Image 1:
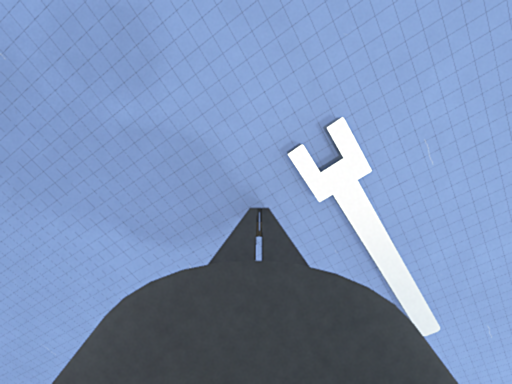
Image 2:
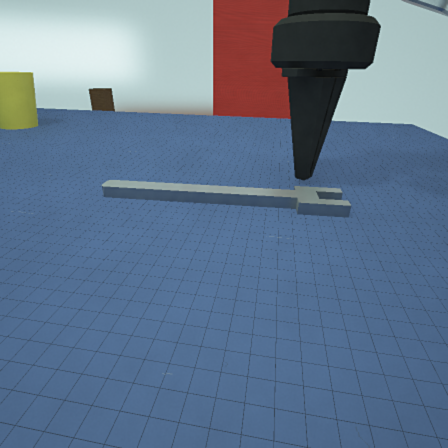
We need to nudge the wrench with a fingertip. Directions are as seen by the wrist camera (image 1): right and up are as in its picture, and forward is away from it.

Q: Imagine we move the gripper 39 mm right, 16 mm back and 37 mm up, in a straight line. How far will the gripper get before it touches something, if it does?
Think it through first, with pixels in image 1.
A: Path of the gripper's tip: [259, 214] to [321, 158]
Height above the table: 4 mm to 6 mm
After 31 mm, a finger hits the wrench at [304, 178].
Answer: About 31 mm
